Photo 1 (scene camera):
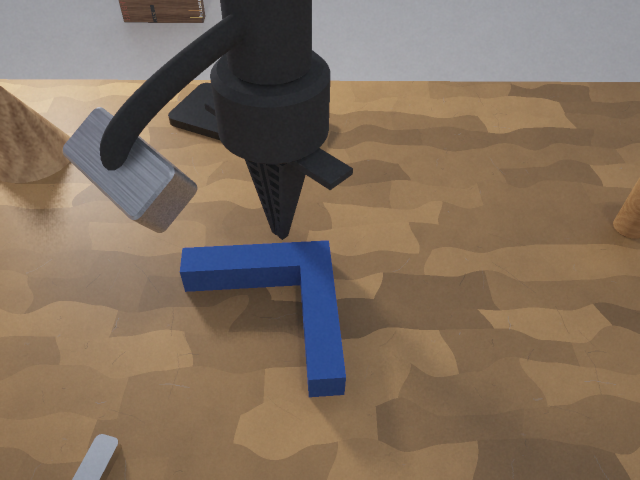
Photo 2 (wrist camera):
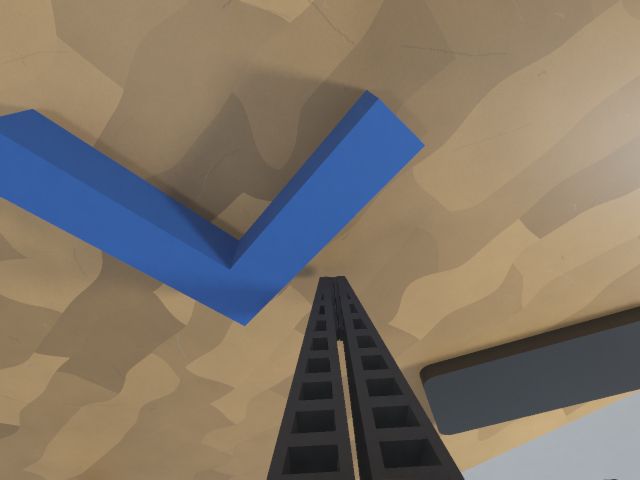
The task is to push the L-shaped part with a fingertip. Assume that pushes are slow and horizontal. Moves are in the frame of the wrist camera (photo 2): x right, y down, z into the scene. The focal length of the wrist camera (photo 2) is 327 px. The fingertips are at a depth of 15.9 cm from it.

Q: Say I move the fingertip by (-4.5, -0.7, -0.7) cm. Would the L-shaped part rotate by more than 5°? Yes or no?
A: Yes
